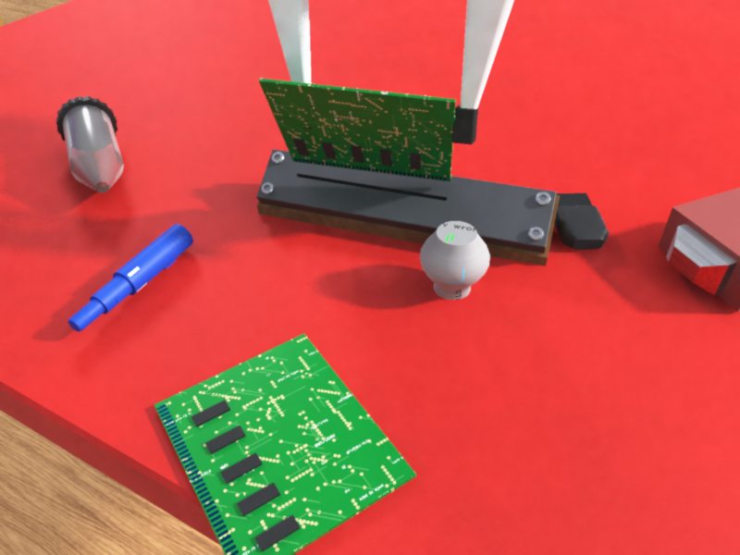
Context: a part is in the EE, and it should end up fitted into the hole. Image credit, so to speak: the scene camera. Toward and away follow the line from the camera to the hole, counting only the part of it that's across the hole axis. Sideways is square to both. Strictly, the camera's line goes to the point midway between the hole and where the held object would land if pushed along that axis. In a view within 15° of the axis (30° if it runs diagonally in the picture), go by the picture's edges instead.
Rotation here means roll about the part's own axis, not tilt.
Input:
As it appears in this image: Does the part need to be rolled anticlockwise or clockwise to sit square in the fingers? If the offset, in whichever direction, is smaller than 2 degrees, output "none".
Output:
clockwise
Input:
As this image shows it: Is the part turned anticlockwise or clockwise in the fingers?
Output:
anticlockwise
